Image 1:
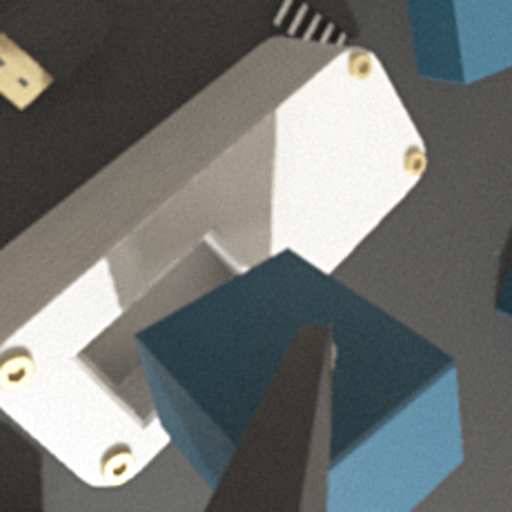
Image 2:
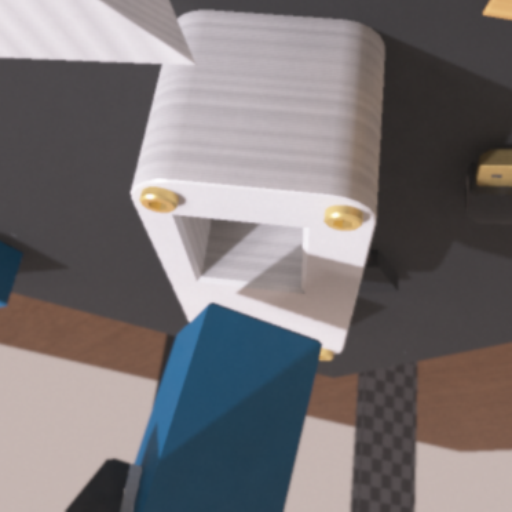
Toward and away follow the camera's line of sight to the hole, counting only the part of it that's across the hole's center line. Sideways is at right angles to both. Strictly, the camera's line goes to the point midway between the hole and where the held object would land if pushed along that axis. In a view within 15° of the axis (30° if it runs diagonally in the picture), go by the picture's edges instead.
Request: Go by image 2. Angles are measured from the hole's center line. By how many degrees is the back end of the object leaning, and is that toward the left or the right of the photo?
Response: 8.0°, toward the left.

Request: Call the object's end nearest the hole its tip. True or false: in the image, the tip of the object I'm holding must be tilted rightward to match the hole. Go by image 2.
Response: False

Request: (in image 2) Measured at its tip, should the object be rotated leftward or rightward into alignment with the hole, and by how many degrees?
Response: Leftward, 8.0°

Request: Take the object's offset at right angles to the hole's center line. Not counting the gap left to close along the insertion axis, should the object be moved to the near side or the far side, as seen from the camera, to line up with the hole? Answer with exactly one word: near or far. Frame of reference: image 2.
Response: near

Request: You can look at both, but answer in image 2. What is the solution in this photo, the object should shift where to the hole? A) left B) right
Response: A

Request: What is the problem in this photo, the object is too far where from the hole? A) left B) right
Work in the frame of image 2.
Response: B
